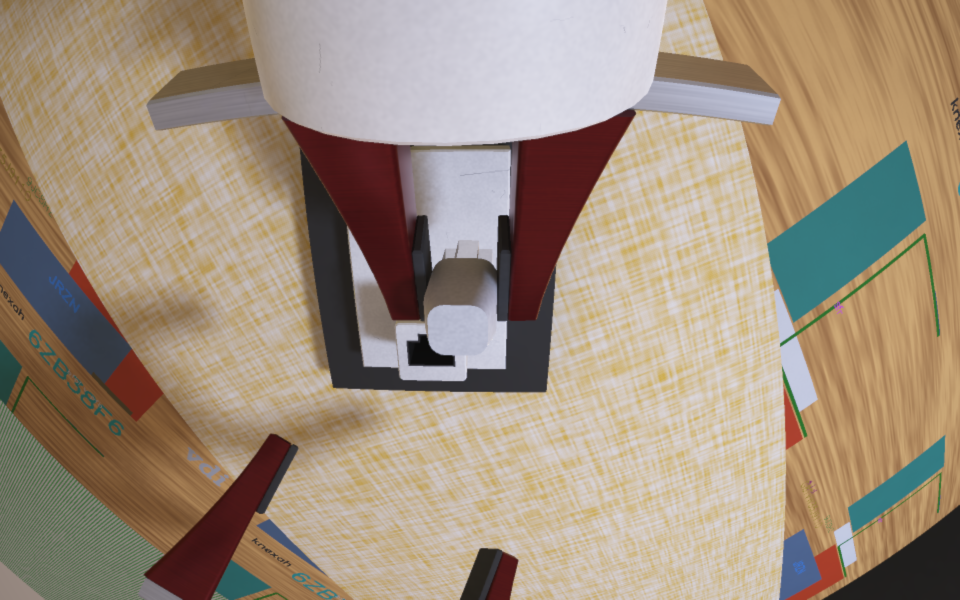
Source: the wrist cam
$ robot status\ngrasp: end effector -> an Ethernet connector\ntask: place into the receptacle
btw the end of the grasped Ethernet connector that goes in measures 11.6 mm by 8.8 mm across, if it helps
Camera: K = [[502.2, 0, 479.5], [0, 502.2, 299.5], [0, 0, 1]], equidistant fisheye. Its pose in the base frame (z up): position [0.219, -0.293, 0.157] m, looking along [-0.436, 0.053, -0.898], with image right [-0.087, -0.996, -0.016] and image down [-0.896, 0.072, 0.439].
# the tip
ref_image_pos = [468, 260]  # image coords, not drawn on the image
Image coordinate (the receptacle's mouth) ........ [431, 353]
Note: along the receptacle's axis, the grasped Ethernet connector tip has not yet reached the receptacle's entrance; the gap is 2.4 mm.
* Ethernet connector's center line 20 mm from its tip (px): [463, 295]
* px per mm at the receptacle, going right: 3.6
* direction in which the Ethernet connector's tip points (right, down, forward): [0.04, -0.44, 0.90]
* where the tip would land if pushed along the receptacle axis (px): [469, 257]
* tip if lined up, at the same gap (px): [430, 358]
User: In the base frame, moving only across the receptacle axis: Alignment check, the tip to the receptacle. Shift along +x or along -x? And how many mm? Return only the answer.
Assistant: -x, 28 mm
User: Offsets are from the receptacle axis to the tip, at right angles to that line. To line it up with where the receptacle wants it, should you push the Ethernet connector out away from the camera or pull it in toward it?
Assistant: Push out
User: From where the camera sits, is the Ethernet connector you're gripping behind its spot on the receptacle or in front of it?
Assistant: In front
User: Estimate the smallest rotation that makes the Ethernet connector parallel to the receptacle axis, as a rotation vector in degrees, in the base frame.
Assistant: [1, 0, 0]
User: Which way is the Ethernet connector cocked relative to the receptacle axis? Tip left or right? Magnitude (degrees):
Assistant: right, 1°
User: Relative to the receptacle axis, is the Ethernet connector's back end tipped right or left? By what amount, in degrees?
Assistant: left, 1°
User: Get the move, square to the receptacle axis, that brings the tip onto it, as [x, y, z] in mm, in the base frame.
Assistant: [-27.7, 13.4, 0.0]
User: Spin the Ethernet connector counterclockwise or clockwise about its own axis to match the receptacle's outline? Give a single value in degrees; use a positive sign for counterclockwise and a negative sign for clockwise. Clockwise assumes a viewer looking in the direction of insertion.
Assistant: 0
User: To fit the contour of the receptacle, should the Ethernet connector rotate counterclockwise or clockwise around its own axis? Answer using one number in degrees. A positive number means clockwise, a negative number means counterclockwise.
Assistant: 0
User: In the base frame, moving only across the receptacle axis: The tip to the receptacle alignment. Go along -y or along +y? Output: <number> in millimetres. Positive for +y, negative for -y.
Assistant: 13
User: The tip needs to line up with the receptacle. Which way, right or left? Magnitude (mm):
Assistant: left, 6 mm
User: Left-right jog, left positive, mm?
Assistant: 6 mm
